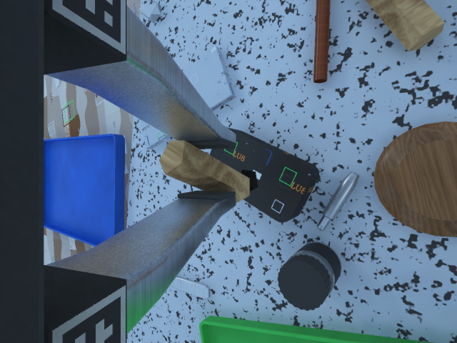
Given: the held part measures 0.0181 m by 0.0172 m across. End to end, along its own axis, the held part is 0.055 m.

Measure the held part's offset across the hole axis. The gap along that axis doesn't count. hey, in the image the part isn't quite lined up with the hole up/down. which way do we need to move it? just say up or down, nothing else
up
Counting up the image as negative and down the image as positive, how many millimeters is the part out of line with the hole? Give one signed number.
+4.8 mm
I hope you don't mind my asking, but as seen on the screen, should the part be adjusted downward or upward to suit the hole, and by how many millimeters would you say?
Upward, 4.8 mm
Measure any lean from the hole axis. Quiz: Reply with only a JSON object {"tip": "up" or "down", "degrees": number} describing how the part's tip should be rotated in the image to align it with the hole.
{"tip": "up", "degrees": 21}
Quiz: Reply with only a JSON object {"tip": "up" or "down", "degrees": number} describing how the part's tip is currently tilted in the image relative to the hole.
{"tip": "down", "degrees": 21}
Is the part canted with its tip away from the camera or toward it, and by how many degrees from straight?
Tip toward the camera, 4°
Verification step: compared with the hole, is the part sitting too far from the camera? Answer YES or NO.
NO
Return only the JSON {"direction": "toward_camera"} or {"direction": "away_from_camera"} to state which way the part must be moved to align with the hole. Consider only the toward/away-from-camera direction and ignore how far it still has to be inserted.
{"direction": "away_from_camera"}
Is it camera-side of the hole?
Yes.
